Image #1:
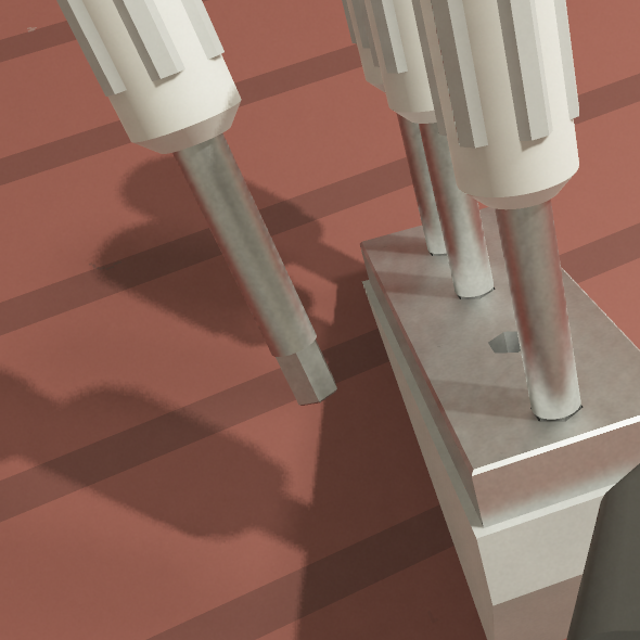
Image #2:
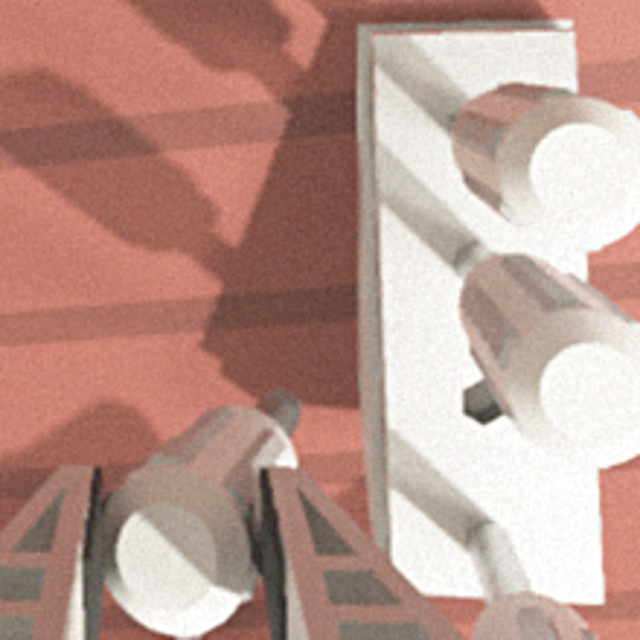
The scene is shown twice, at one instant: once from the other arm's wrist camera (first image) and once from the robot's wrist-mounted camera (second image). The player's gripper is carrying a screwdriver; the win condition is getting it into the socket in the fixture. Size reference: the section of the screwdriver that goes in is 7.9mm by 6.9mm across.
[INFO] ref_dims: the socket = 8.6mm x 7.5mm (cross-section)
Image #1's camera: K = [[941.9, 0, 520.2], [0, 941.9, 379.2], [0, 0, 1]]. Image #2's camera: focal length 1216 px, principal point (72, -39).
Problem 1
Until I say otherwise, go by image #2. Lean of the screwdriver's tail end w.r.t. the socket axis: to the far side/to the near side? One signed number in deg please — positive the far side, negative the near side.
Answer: -7.6
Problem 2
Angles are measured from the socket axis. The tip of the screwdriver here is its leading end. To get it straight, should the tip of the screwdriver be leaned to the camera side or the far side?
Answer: Lean it 7.6° to the camera side.
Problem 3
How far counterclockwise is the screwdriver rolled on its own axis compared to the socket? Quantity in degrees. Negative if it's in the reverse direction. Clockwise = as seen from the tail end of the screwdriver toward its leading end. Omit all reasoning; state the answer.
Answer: 0.0
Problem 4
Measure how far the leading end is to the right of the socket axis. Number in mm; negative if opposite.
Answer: -35
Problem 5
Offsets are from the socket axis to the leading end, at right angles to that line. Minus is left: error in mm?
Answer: -35 mm
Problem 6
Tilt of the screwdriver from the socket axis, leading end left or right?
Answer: right
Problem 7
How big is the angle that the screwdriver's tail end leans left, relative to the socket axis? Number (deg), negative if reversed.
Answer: 5.4
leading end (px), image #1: (318, 394)
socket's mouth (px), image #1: (510, 341)
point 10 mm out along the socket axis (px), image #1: (501, 292)
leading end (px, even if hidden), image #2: (281, 409)
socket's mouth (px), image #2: (482, 402)
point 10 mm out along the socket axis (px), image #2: (492, 419)
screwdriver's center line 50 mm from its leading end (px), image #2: (235, 469)
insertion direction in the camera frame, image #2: [0.17, 0.07, 0.98]
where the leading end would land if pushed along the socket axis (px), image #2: (281, 406)
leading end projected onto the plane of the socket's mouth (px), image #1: (321, 404)
